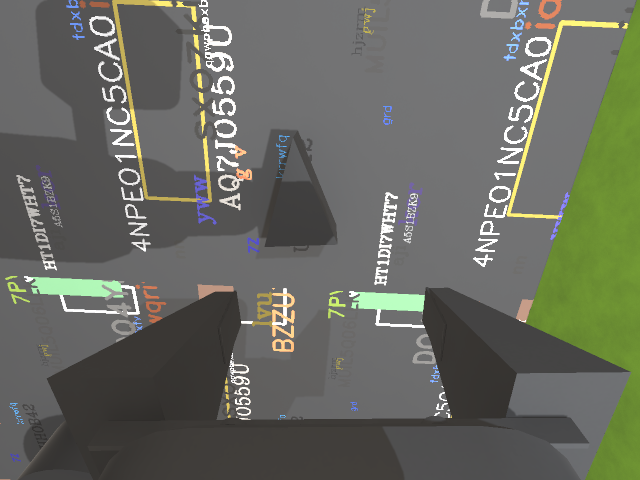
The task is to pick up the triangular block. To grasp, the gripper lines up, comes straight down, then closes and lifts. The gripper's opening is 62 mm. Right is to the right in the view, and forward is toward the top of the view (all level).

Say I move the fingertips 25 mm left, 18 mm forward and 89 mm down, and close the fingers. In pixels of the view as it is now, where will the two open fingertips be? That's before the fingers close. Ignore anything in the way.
(228, 187) and (340, 184)

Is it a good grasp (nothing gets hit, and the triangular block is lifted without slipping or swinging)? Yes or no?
Yes
